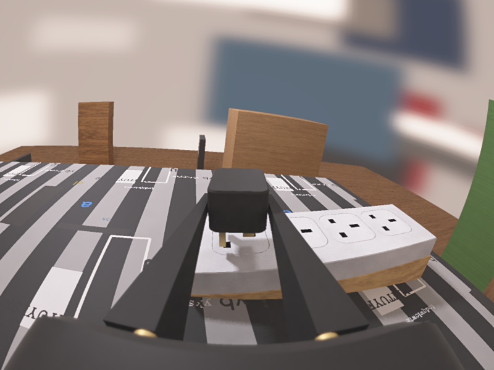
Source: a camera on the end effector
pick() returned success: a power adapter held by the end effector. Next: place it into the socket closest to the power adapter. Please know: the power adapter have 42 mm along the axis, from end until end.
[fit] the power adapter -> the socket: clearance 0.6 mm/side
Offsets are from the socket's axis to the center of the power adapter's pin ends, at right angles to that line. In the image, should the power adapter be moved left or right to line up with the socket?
Right
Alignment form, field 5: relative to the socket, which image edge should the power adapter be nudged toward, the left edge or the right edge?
Right edge
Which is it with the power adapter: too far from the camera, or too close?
Too close to the camera, 8 mm.
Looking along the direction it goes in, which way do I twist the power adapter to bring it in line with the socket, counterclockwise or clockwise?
Twist it 4° counterclockwise.
